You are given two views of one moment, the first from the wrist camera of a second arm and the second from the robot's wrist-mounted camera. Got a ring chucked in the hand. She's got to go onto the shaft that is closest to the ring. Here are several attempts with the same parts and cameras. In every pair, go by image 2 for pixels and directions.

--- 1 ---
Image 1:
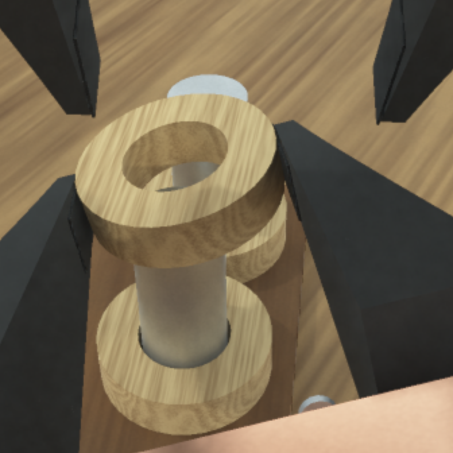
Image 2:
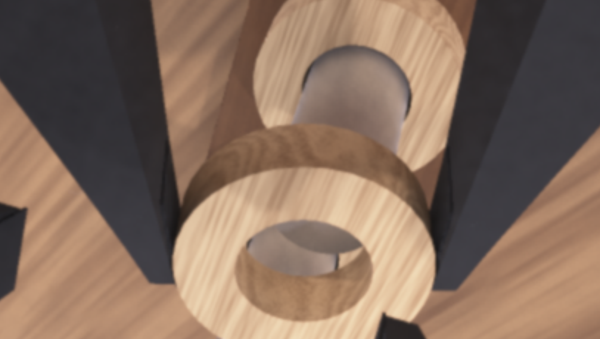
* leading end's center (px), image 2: (304, 227)
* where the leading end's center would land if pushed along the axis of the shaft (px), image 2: (310, 208)

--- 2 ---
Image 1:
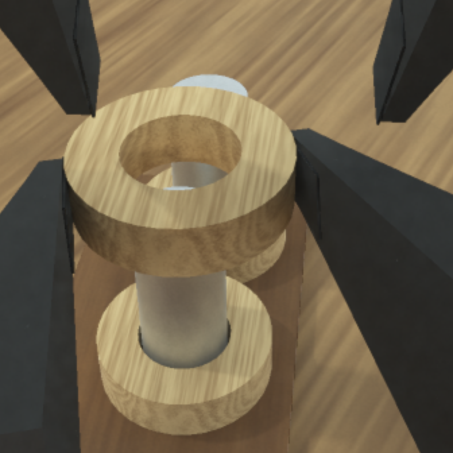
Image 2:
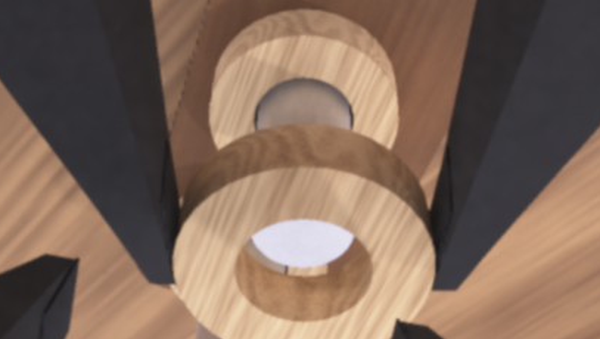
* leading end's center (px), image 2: (304, 227)
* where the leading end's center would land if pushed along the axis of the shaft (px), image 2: (305, 161)

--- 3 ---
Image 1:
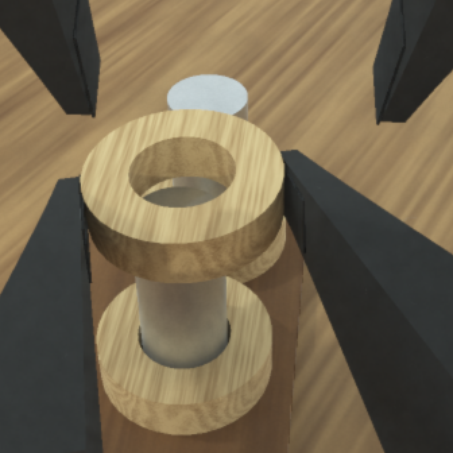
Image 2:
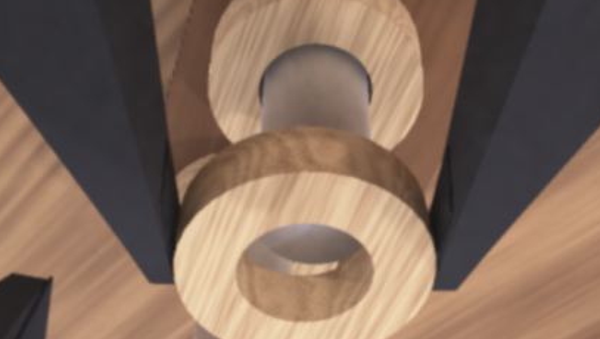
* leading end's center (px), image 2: (303, 228)
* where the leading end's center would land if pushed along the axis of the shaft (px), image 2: (303, 222)
